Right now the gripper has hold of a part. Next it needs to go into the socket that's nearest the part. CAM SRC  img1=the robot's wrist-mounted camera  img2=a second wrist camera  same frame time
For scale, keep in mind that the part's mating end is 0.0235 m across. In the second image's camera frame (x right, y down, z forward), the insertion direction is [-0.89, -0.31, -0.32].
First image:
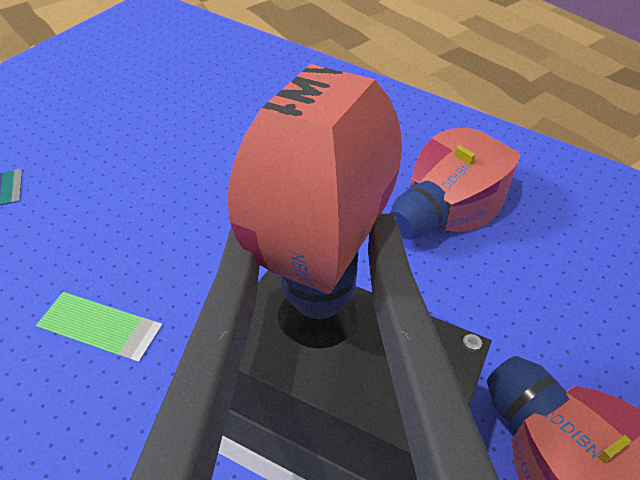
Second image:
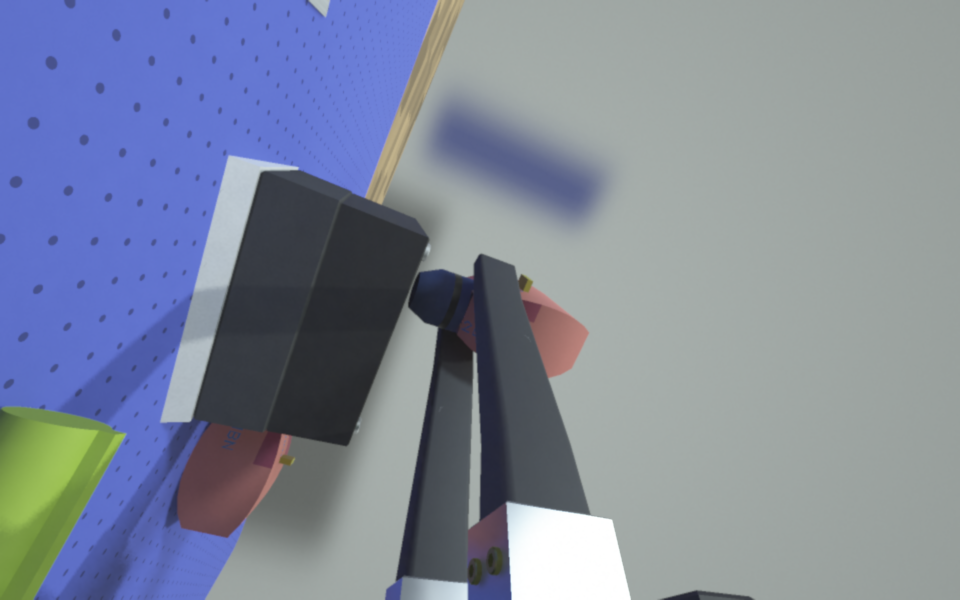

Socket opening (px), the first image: (317, 316)
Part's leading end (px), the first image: (318, 300)
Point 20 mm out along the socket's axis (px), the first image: (320, 274)
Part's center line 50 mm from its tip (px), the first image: (319, 178)
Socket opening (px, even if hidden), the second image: (397, 286)
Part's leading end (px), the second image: (413, 289)
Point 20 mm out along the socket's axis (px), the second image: (443, 301)
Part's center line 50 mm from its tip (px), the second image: (521, 324)
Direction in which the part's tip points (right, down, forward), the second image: [-0.91, -0.30, -0.29]
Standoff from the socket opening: 6.7 mm
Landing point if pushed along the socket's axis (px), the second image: (398, 284)
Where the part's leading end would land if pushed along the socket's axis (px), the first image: (317, 313)

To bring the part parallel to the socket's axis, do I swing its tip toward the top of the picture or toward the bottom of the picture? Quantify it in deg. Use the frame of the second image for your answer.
Up, 1°

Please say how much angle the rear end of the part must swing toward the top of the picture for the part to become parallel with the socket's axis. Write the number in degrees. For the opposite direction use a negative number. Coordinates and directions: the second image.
-1

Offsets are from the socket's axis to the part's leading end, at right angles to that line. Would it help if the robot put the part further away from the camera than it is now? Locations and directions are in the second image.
No

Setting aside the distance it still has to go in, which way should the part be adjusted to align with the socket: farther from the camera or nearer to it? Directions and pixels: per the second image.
Nearer

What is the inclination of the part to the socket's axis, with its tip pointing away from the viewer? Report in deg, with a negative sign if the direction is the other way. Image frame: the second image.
2

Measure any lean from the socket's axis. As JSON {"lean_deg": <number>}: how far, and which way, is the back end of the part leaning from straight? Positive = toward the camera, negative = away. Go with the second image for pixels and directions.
{"lean_deg": 2}

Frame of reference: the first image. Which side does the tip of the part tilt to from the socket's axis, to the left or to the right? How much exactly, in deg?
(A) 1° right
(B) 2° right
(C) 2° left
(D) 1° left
B

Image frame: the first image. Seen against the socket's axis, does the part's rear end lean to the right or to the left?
Left
